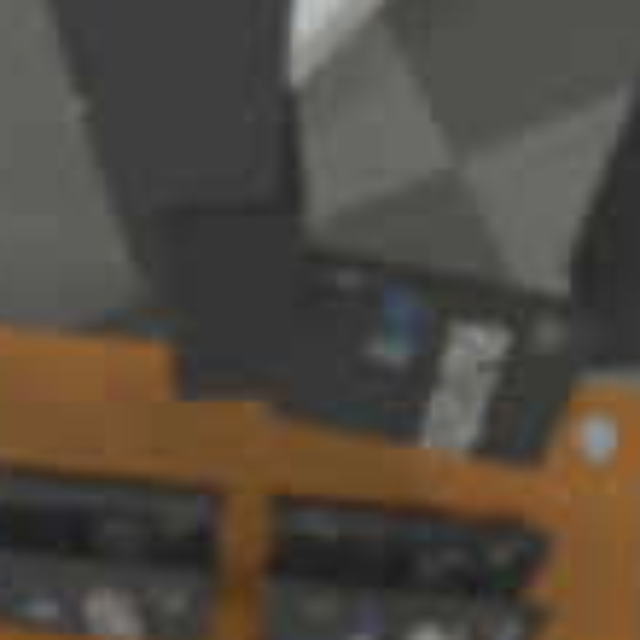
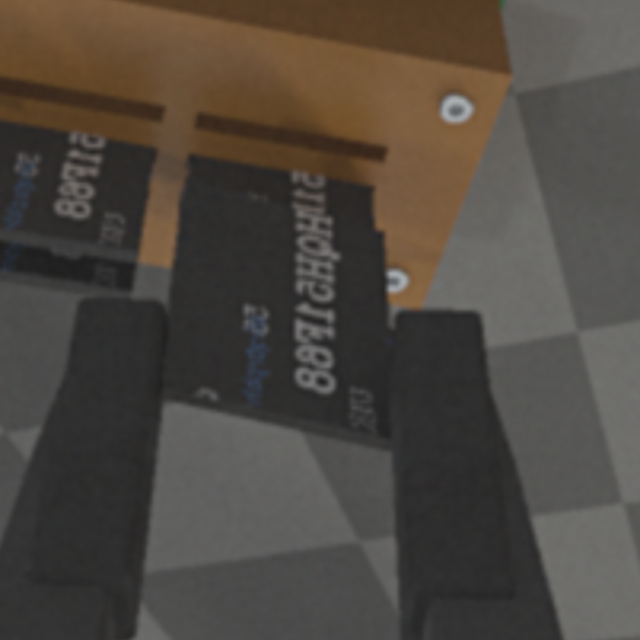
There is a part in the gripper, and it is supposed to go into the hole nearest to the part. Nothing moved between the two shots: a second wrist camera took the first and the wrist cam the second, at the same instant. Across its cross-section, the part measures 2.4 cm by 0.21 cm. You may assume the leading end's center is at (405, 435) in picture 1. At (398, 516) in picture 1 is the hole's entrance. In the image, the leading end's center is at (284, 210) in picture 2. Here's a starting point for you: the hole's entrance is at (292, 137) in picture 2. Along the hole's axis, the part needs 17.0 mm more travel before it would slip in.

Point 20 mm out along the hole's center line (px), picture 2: (288, 245)
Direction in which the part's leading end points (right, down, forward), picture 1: [-0.02, 0.38, 0.92]
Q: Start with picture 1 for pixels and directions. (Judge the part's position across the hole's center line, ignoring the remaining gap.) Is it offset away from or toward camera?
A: Away
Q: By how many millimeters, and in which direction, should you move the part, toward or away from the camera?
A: 2 mm toward the camera
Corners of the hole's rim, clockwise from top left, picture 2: (197, 111), (389, 146), (384, 163), (193, 128)
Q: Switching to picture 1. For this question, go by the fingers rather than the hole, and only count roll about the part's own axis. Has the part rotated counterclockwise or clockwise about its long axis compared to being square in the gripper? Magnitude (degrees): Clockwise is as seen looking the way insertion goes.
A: Clockwise, 16°
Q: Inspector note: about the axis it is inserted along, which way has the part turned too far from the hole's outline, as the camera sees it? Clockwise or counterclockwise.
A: clockwise
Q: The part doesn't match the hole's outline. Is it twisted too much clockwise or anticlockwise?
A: clockwise
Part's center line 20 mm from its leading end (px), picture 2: (280, 333)
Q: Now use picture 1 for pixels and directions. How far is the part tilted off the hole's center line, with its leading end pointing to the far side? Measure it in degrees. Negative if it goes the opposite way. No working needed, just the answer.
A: -1
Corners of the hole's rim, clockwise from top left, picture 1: (269, 490), (527, 515), (525, 542), (267, 517)
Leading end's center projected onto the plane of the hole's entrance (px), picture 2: (287, 121)
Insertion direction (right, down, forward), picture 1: [-0.02, 0.36, 0.93]
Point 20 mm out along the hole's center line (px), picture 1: (419, 450)
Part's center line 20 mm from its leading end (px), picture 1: (429, 347)
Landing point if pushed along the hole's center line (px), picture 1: (388, 491)
